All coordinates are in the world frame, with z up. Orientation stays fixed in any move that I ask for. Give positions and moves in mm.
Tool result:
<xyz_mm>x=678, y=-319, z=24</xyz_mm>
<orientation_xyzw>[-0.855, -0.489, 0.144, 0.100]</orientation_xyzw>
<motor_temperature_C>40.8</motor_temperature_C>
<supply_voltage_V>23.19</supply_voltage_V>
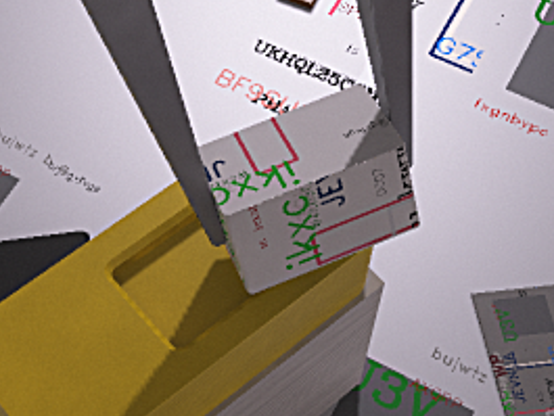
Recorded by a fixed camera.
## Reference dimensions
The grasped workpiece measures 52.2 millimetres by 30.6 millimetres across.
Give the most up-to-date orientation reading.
[-0.855, -0.489, 0.144, 0.100]
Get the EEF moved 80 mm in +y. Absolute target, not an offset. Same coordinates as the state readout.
x=678, y=-239, z=24
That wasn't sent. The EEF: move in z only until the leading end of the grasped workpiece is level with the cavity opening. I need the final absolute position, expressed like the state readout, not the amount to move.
x=678, y=-319, z=16
